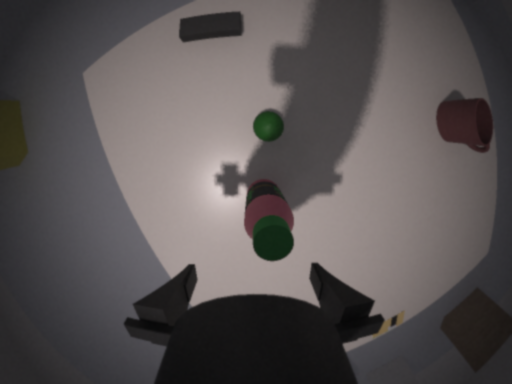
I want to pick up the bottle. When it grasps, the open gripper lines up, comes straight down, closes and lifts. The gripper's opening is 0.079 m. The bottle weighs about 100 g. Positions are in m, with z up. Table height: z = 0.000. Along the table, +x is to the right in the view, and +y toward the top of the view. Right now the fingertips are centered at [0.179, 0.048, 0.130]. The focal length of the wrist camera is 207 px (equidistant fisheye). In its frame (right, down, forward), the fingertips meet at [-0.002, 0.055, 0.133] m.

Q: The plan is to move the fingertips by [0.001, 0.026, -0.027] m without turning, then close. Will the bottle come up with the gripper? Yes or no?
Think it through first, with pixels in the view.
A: Open fingertips: [201, 223] and [305, 221]
Their height above the table: 0.103 m
Way in: clear.
The fingers overlap it by 0.020 m from their tips.
Width at the pads: 0.031 m
Once gripped, the pads press on it about 15° from head-on.
Weight: about 100 g
Center of mass: [266, 210], 0.007 m horizontally from the middle of where it's gripped
The pads can hold that.
Answer: Yes
